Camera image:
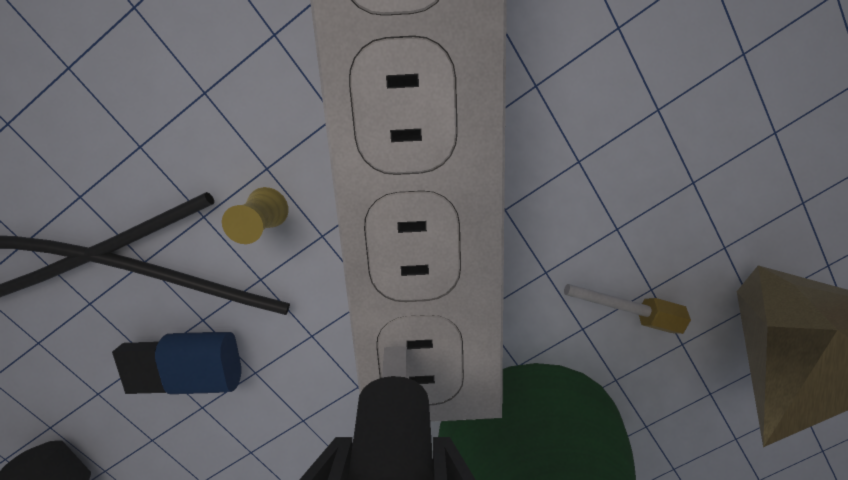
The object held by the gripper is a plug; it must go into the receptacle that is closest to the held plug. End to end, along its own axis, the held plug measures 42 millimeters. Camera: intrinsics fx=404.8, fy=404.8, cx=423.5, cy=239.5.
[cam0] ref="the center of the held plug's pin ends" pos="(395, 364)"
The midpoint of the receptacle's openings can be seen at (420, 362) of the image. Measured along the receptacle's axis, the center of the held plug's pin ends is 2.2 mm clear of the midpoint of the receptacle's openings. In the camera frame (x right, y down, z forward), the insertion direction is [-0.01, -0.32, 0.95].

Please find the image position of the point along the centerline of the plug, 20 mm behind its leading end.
(394, 421)
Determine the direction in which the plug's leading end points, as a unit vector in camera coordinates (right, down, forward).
[-0.04, -0.44, 0.90]
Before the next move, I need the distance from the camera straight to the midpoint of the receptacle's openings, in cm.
12.8 cm
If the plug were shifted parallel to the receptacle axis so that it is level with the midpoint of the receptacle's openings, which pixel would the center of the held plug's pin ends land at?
(396, 360)
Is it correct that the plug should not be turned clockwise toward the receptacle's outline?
Yes
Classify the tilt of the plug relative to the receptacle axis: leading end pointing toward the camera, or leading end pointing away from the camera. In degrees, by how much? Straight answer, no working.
7° toward
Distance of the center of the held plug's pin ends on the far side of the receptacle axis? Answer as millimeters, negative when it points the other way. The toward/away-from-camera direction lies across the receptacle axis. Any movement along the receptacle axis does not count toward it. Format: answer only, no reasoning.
-1
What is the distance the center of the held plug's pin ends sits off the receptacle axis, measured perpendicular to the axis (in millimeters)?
8
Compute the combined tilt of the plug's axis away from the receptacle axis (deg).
8
